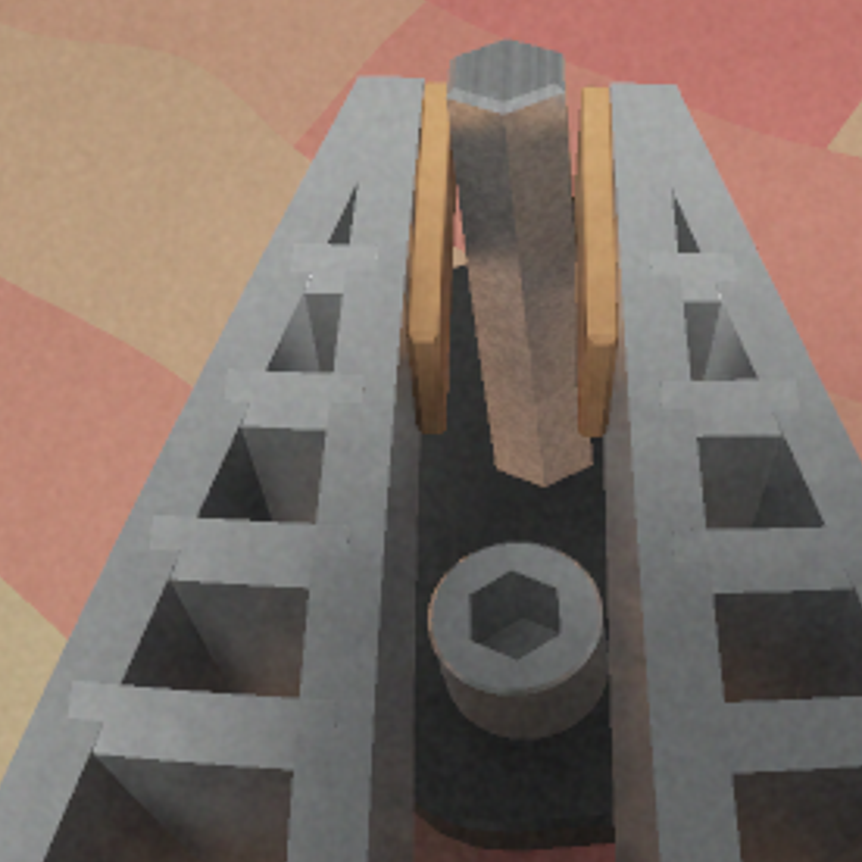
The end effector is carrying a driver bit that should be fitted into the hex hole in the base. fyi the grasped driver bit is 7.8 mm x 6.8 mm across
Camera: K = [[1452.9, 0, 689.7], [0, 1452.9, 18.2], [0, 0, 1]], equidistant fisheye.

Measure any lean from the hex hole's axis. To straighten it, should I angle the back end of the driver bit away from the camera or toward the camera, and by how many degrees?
Toward the camera, 9 degrees

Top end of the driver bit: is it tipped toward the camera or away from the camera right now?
away

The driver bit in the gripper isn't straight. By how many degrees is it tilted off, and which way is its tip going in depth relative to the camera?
9°, tip toward the camera

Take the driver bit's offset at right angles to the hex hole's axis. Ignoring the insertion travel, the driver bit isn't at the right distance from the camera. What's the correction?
Bring it closer to the camera.

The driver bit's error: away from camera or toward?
Away from the camera.

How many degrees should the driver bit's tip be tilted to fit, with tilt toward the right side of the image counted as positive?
2°

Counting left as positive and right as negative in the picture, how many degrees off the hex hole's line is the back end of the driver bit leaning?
-2°

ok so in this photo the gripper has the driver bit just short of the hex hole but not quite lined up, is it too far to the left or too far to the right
too far to the right
